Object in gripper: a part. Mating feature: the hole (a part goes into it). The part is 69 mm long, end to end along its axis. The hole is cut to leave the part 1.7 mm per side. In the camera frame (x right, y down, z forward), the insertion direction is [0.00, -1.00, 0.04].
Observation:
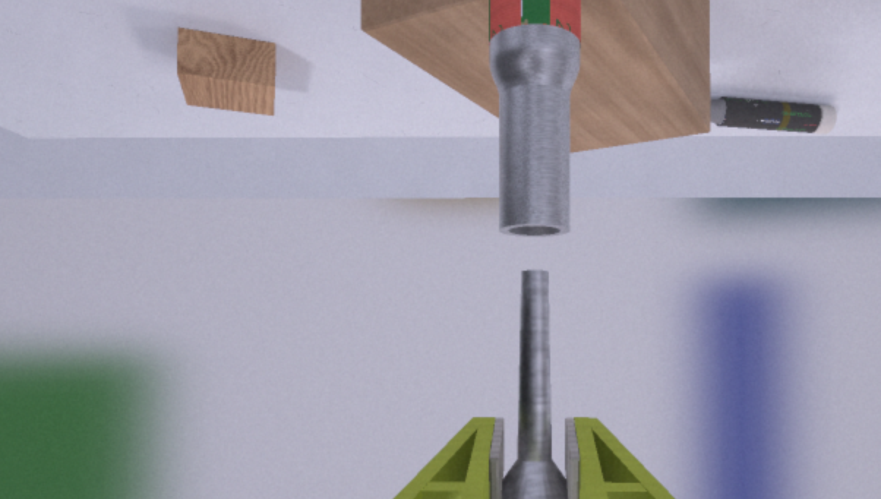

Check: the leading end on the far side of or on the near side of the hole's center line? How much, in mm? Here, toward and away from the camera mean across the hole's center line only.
1 mm to the near side
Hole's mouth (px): (534, 230)
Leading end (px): (534, 271)
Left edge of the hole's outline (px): (508, 230)
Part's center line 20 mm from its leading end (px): (534, 380)
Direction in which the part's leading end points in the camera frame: [0.00, -1.00, 0.04]
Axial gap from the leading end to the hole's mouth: 8 mm
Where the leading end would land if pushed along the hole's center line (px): (534, 229)
